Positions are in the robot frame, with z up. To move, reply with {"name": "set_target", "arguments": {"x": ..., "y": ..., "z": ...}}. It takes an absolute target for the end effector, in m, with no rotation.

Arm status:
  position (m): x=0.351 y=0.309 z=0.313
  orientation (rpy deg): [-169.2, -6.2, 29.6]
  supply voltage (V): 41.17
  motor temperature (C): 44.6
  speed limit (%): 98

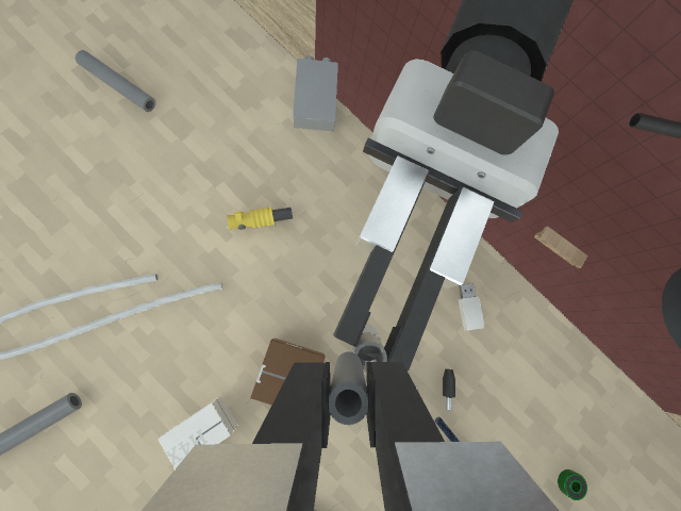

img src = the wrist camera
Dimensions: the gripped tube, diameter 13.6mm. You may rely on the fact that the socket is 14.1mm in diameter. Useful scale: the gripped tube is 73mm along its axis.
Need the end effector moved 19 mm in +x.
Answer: {"name": "set_target", "arguments": {"x": 0.370, "y": 0.309, "z": 0.313}}
